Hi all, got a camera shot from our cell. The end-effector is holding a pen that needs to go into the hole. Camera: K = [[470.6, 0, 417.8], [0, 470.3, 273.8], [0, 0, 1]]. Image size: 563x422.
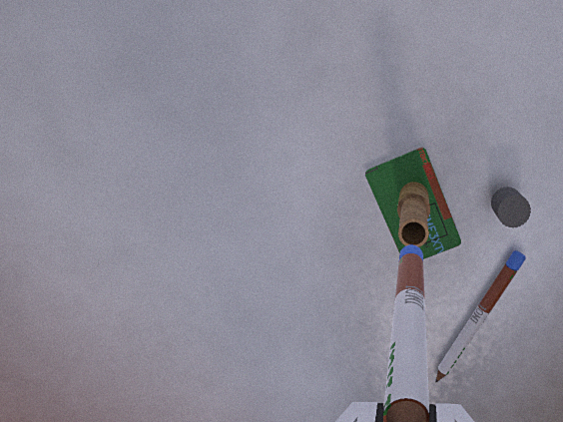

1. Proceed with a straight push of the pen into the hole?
No. Move the pen 0.7 mm right. Then guide it straight in.
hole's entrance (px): (413, 233)
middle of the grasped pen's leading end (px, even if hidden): (411, 255)
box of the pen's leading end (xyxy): [402, 246, 420, 263]
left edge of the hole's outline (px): (401, 233)
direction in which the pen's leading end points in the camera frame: [0.00, -0.36, 0.93]
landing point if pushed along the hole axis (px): (411, 234)
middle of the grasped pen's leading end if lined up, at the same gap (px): (413, 254)
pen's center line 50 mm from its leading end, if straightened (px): (409, 312)
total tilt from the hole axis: 0°
